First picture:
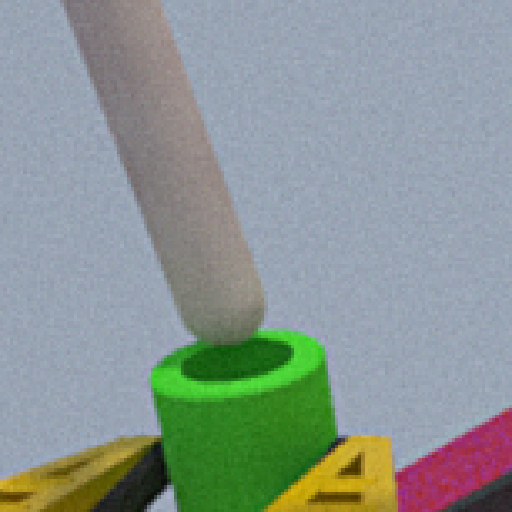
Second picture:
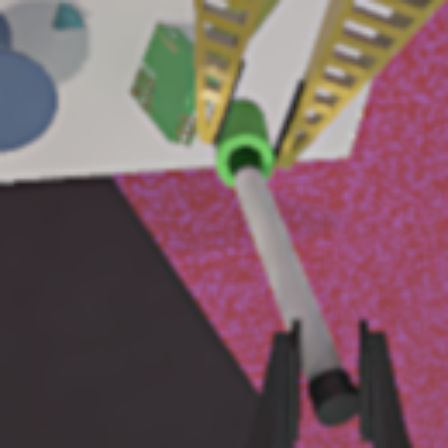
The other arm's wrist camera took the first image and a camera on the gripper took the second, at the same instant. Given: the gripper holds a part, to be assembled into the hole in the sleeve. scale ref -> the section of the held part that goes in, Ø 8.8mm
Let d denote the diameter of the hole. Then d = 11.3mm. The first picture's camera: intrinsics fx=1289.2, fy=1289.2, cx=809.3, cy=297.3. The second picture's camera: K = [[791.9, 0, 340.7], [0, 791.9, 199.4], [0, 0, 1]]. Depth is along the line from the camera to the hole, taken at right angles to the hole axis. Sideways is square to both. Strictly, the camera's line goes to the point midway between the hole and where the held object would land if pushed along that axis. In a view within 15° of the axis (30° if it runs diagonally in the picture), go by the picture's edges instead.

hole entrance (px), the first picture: (238, 360)
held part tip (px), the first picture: (236, 342)
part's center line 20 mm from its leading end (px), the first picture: (171, 164)
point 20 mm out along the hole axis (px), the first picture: (204, 179)
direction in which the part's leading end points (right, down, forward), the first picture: [0.26, 0.95, 0.19]
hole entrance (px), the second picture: (245, 162)
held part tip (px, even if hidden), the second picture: (246, 174)
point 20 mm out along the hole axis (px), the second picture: (247, 186)
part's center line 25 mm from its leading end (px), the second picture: (266, 225)
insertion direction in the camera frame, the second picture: [-0.15, -0.37, 0.92]
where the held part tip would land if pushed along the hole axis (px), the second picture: (246, 173)
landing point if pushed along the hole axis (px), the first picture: (237, 347)

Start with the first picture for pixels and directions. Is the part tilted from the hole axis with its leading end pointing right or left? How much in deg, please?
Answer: right, 9°

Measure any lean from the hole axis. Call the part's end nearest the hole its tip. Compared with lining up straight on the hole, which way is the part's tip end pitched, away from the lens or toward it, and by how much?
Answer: Toward the lens, 16°

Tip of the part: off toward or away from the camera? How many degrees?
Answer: Toward, 16°

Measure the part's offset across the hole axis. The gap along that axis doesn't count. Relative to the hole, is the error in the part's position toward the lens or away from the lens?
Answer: Away from the lens
